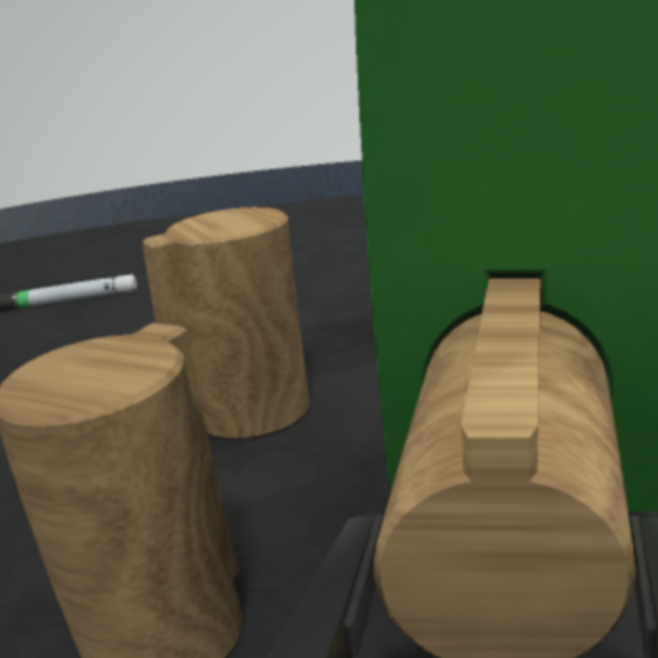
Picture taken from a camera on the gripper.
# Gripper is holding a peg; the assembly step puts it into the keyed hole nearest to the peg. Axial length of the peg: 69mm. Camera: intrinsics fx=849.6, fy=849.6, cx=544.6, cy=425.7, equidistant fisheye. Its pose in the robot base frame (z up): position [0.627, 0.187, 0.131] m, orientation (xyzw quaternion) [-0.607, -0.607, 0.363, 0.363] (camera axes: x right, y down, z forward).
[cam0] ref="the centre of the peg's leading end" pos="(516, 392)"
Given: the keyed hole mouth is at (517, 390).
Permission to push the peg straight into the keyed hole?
Yes. It's lined up and straight, so push it straight in.
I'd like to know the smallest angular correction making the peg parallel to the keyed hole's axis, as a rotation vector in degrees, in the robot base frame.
[0, 0, 0]
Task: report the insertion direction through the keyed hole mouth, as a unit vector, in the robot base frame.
[-1.00, 0.01, 0.00]
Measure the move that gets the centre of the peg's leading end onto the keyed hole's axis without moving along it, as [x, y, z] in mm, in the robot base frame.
[0.0, 0.1, -0.3]
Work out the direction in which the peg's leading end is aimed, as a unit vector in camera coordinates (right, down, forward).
[0.00, -0.47, 0.88]
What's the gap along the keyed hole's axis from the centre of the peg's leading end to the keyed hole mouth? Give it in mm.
1.9 mm
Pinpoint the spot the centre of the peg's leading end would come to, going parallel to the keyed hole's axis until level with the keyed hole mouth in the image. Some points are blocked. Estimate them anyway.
(516, 388)
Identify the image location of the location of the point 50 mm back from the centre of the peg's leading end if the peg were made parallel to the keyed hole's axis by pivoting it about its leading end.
(506, 518)
